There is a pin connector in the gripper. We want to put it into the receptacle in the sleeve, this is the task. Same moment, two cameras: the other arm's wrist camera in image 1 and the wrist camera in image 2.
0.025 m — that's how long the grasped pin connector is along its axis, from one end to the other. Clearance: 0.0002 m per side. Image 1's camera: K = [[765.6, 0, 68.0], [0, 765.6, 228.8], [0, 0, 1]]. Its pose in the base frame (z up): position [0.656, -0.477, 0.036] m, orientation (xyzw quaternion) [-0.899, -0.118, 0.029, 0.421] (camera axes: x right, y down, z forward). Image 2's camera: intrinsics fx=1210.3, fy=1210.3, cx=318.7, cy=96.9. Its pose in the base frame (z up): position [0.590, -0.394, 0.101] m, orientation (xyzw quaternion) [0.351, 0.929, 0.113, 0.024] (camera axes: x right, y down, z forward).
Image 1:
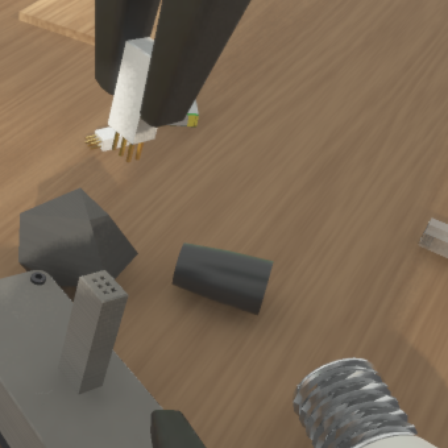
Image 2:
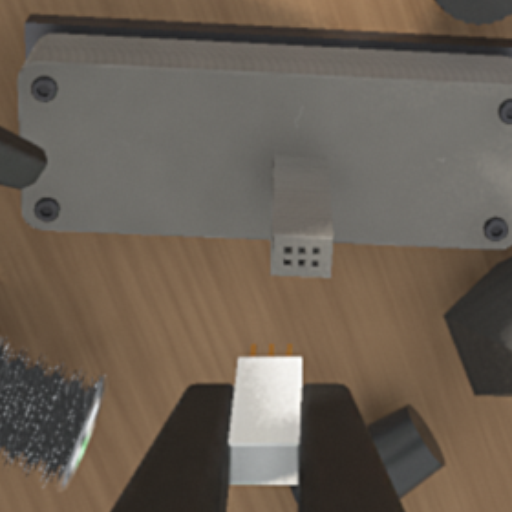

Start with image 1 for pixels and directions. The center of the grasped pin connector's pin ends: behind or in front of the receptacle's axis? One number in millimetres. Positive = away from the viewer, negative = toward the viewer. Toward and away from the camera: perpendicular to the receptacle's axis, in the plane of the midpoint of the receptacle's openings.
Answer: -10.0

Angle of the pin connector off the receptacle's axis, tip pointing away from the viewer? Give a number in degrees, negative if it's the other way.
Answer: 2

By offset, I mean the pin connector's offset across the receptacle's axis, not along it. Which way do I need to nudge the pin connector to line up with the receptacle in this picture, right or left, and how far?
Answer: Right, 2.8 mm

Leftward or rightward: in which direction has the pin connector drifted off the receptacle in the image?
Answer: Leftward
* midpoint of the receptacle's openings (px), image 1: [104, 284]
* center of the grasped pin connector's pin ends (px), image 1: [125, 154]
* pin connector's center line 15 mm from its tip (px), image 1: [140, 93]
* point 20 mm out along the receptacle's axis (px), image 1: [120, 223]
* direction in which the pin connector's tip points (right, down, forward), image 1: [-0.16, 0.78, 0.61]
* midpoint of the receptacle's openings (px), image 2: [301, 257]
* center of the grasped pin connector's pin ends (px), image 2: [271, 354]
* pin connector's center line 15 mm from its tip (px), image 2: [267, 416]
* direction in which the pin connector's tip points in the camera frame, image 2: [0.00, -0.34, 0.94]
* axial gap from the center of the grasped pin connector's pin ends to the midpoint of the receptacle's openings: 44.5 mm
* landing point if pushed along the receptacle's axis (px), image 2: [274, 211]
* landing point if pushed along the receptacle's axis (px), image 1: [87, 306]
